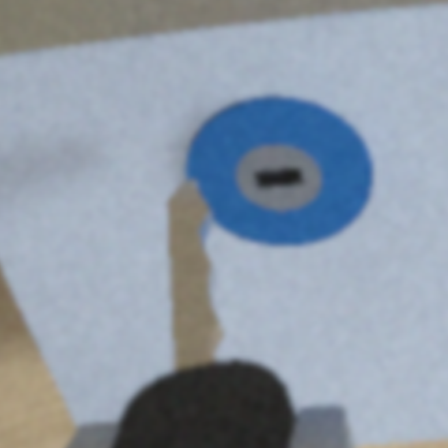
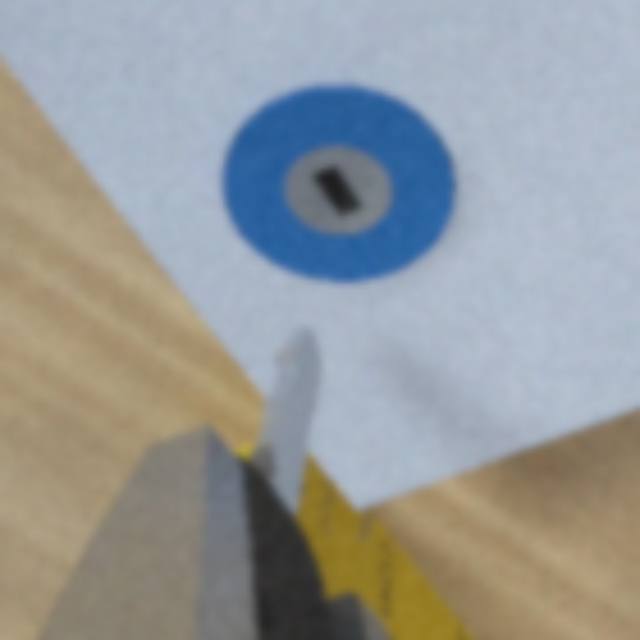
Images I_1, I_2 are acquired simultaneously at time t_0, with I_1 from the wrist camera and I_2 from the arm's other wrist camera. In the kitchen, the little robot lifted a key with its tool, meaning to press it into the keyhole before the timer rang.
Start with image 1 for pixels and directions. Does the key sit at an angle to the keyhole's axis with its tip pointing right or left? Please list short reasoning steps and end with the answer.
Tip at (191, 187)
30 mm back along its center line: (201, 362)
If it were straight, that would be at (157, 357)
The difference has a component of 44.9 px right
At about 8.51 px/mm, that's 44.9 / 8.51 = 5.3 mm
Its tail end leans asin(5.3 / 30) = 10° that way, so its tip points left
Answer: Left

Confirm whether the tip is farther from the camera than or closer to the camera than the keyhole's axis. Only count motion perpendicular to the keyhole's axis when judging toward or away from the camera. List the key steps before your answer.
Image 1: tip at (191, 187), keyhole at (278, 177)
Image 2: tip at (302, 336), keyhole at (338, 190)
Let g be the gap along the axis, d the offset away from image 1's camera, and s the offset to the right in image 1
s ≈ -11.6 mm
In image 1 it looks 2.8 mm out along the axis: 0.66 g + 0.75 d + 0.03 s = 2.8
In image 2 it looks -2.1 mm across the axis (right is positive): 0.96 d - 0.27 s = -2.1
Solving: g = 11.0 mm, d = -5.4 mm
Answer: Closer

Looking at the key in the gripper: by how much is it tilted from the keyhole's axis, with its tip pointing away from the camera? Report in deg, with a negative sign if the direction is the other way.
0

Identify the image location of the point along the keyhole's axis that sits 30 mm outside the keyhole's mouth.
(257, 334)

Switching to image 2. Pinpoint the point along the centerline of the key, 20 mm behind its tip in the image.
(280, 436)

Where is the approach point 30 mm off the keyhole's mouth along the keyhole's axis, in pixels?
(316, 368)

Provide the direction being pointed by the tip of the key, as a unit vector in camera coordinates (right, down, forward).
[-0.10, -0.56, 0.82]

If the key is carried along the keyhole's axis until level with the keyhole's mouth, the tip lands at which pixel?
(310, 275)

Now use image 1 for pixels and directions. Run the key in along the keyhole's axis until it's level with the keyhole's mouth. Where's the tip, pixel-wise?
(202, 134)
